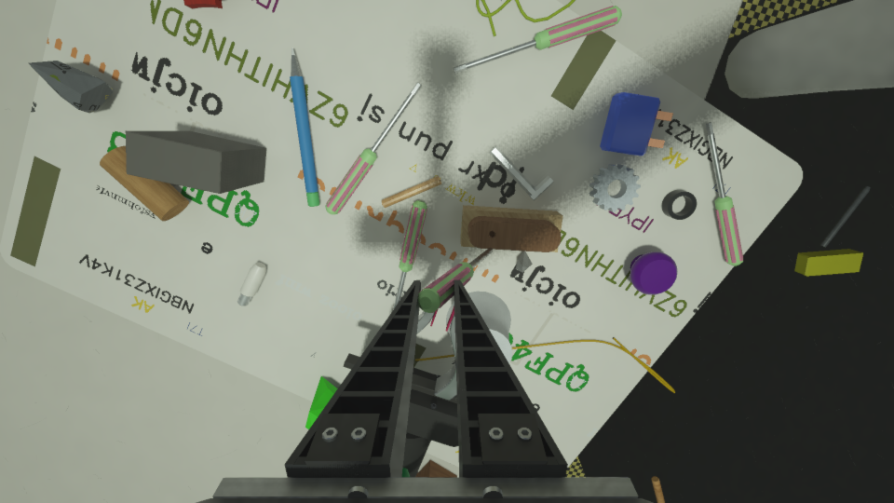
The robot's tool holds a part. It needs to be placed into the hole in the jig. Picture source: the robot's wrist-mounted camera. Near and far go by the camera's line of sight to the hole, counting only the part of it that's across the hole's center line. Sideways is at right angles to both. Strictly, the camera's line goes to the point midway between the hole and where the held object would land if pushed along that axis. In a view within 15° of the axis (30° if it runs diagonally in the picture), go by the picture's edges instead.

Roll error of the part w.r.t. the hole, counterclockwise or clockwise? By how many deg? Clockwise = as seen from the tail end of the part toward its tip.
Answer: Unclear from this view: somewhere between 16 degrees clockwise and 26 degrees counterclockwise. A closer look or another angle would help.

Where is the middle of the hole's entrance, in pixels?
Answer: (492, 234)

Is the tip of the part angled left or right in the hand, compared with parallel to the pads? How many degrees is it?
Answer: 20 degrees right

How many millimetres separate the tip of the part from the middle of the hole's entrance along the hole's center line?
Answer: Unclear at this size: about 0 to 15 mm. A closer look would help.

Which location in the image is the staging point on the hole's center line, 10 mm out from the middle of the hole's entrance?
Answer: (493, 237)

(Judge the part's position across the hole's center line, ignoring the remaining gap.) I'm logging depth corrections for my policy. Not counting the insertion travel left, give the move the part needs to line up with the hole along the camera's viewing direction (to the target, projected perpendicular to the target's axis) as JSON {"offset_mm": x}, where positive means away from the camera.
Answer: {"offset_mm": -11.8}

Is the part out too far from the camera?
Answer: Yes

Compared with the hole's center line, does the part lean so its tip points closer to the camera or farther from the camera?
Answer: Farther

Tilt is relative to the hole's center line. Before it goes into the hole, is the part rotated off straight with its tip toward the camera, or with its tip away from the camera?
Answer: It's rotated with its tip away from the camera.

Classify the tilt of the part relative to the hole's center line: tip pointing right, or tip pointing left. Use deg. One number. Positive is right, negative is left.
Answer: 17

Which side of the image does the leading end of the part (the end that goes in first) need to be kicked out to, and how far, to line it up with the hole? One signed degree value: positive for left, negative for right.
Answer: 17°

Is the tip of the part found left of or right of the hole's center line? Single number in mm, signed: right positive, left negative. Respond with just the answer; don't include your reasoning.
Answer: -6.2

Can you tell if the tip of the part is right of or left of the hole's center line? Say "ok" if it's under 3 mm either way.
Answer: Left

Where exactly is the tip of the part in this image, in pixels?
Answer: (490, 250)

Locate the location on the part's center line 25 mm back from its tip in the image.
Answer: (482, 256)

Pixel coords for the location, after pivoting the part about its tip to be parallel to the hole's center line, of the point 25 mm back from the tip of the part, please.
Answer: (494, 259)

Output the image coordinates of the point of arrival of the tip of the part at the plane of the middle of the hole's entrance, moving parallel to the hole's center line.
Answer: (490, 249)
